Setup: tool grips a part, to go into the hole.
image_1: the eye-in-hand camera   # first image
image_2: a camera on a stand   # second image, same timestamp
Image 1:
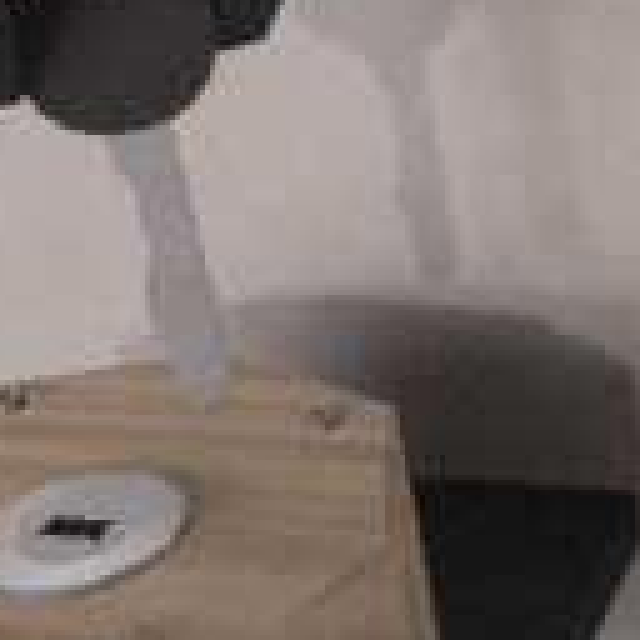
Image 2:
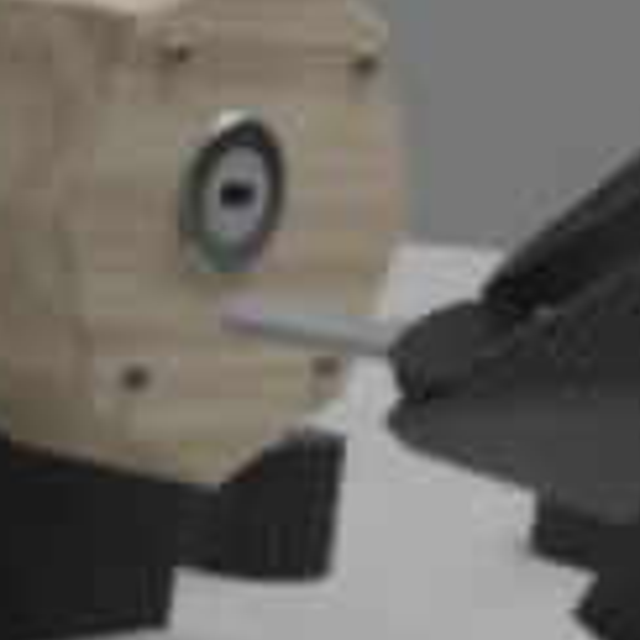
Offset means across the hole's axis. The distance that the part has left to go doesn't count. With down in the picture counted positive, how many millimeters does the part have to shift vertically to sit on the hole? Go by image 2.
-14.8 mm

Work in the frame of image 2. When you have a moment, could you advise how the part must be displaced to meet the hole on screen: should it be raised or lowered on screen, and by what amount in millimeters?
Raised, 14.8 mm
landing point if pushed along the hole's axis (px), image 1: (218,458)
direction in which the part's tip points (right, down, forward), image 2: [-0.86, -0.08, 0.50]

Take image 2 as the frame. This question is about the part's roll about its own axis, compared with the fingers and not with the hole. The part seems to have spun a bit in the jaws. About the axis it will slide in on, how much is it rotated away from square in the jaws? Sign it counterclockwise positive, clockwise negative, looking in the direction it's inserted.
-14°
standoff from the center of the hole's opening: 7.0 mm
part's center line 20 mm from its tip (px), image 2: (349,331)
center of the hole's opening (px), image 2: (236,195)
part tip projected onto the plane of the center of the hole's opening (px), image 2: (183,301)
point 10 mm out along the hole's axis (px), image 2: (296,206)
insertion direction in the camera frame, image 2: [-0.86, -0.10, 0.51]
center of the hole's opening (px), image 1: (76,527)

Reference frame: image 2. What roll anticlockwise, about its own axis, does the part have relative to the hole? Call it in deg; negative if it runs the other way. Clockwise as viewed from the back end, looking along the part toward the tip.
29
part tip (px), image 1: (204,397)
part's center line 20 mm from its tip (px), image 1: (158,214)

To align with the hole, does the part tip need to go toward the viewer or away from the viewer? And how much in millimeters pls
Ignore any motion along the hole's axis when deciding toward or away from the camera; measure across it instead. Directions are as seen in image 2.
away, 6.4 mm

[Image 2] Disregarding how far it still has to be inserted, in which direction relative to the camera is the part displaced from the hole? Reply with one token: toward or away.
toward
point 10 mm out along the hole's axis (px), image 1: (52,436)
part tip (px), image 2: (224,309)
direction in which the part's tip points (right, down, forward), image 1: [0.18, 0.92, 0.36]
